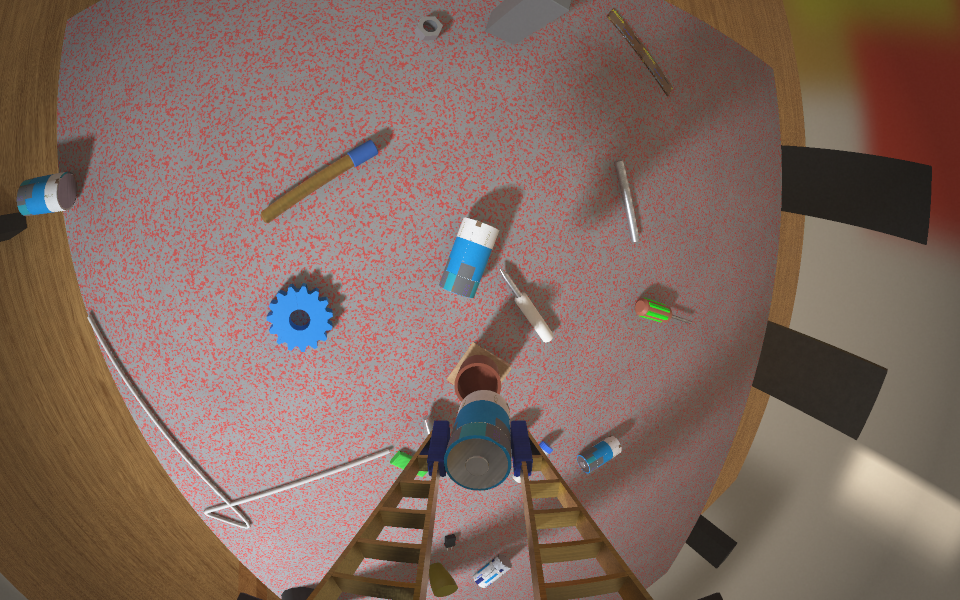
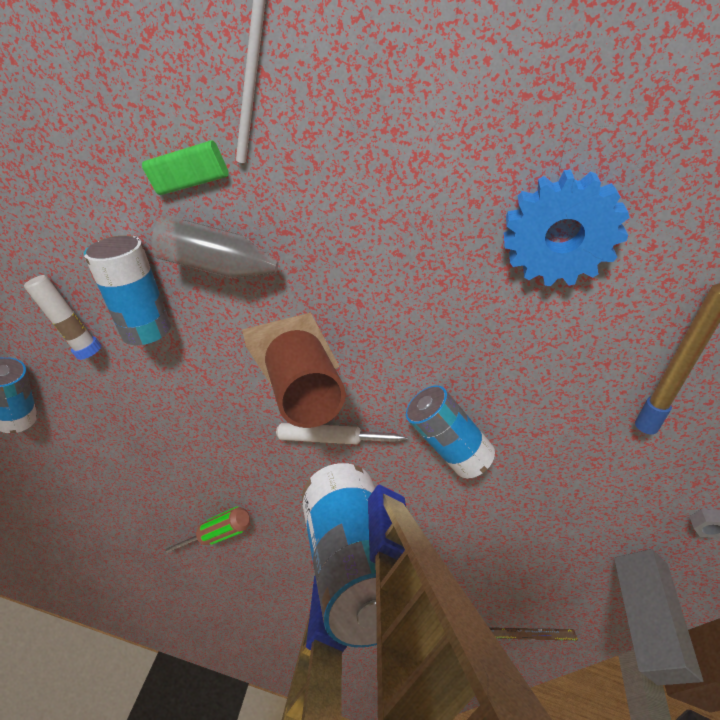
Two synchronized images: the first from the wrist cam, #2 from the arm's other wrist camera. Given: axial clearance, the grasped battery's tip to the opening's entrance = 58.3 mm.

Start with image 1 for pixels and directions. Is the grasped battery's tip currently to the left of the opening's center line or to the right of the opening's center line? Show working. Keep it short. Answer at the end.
Tip at (484,413), opening at (477,385)
Gap along the axis ≈ 58.3 mm
Pushed straight in, it lands at (484,388)
Its miss has a component of 6.7 px to the right
Scale that way ≈ 1.49 px/mm
Offset = 6.7 / 1.49 = 4.5 mm
Answer: Right

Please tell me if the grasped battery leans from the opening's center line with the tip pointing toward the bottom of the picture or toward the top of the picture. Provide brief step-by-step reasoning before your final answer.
Tip at (484,413)
50 mm back along its center line: (477,464)
If it were straight, that would be at (484,450)
The difference has a component of 14.5 px toward the bottom of the picture
At about 2.34 px/mm, that's 14.5 / 2.34 = 6.2 mm
Its back end leans asin(6.2 / 50) = 7° that way, so its tip points toward the top of the picture
Answer: Up

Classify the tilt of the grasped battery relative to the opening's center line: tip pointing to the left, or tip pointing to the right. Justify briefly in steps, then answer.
Tip at (484,413)
50 mm back along its center line: (477,464)
If it were straight, that would be at (484,450)
The difference has a component of 6.9 px to the left
At about 2.65 px/mm, that's 6.9 / 2.65 = 2.6 mm
Its back end leans asin(2.6 / 50) = 3° that way, so its tip points to the right
Answer: Right

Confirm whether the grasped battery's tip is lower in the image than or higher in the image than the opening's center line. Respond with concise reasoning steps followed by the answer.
Tip at (484,413), opening at (477,385)
Gap along the axis ≈ 58.3 mm
Pushed straight in, it lands at (484,388)
Its miss has a component of 2.3 px toward the bottom of the picture
Scale that way ≈ 1.44 px/mm
Offset = 2.3 / 1.44 = 1.6 mm
Answer: Lower
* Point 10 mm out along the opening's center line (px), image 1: (477,389)
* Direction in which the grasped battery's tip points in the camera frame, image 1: [0.07, -0.10, 0.99]
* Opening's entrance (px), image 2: (312,399)
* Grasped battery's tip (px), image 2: (338,493)
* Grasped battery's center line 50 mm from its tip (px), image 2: (373,612)
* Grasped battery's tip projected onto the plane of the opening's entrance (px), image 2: (304,406)
